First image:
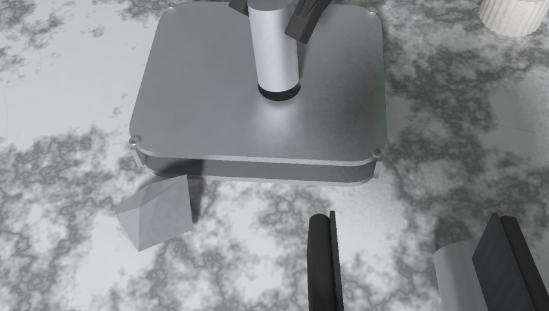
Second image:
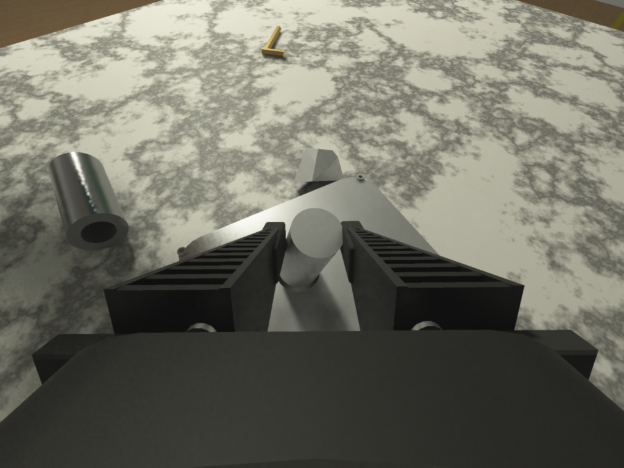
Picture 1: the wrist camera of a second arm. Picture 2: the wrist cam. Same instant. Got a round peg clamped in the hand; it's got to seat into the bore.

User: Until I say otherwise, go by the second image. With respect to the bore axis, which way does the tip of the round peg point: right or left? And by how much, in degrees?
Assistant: 9.8° left

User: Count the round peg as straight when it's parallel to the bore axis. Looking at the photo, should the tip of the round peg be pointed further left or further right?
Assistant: It should be pointed further right.

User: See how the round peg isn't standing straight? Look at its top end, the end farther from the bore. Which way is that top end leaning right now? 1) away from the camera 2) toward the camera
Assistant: 2

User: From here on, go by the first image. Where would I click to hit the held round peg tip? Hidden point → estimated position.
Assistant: [278, 79]

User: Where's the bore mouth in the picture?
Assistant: [279, 84]

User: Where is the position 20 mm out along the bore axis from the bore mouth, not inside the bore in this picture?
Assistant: [278, 58]

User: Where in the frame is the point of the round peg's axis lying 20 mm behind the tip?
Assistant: [275, 47]

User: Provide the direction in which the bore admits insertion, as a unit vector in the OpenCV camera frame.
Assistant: [0.04, 0.54, 0.84]

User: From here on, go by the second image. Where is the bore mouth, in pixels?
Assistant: [298, 271]

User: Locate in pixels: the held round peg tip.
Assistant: [298, 267]

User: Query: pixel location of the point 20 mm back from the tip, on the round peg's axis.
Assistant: [305, 254]

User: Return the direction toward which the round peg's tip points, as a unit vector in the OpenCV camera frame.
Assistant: [-0.21, 0.40, 0.89]

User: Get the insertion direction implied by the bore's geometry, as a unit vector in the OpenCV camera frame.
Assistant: [-0.03, 0.56, 0.83]

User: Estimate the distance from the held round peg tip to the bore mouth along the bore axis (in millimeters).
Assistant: 4.1

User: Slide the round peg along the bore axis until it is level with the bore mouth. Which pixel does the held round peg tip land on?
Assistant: [298, 270]

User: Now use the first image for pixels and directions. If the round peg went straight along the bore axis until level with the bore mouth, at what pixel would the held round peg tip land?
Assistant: [278, 84]

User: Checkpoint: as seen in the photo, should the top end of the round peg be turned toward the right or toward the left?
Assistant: right

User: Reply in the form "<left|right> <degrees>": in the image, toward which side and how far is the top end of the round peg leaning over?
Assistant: left 2.7
